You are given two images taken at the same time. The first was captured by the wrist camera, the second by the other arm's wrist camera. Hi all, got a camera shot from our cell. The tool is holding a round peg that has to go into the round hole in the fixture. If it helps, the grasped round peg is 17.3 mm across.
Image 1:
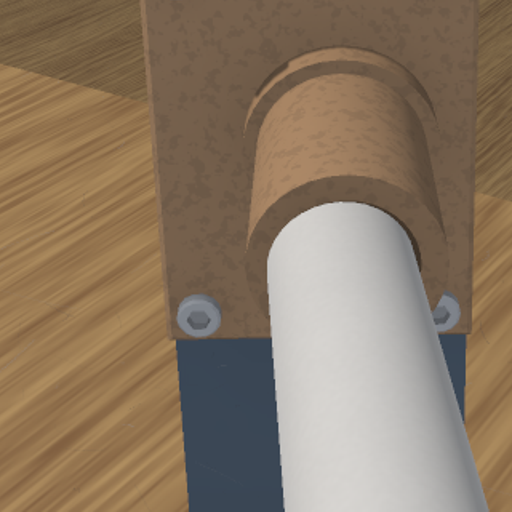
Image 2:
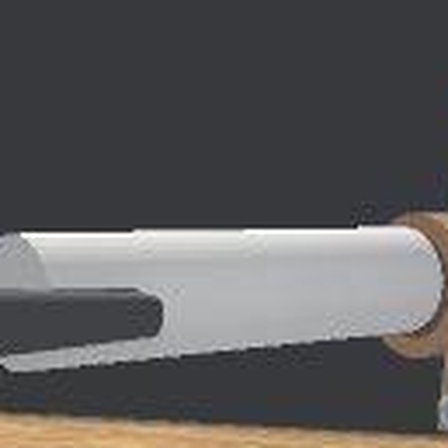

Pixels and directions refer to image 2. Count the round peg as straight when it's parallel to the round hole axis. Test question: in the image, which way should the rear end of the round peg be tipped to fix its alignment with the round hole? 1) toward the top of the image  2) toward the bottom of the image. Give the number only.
1
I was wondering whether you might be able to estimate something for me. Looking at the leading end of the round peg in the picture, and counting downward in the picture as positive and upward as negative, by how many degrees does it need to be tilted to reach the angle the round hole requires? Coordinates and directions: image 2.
+1.6°
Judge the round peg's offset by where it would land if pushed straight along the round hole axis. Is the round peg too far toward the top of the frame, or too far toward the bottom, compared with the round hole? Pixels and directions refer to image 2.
Too far toward the top
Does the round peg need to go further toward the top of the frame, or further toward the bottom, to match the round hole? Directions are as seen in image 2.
Further toward the bottom
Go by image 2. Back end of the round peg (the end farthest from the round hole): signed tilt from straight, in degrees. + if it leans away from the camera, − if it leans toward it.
-4.2°
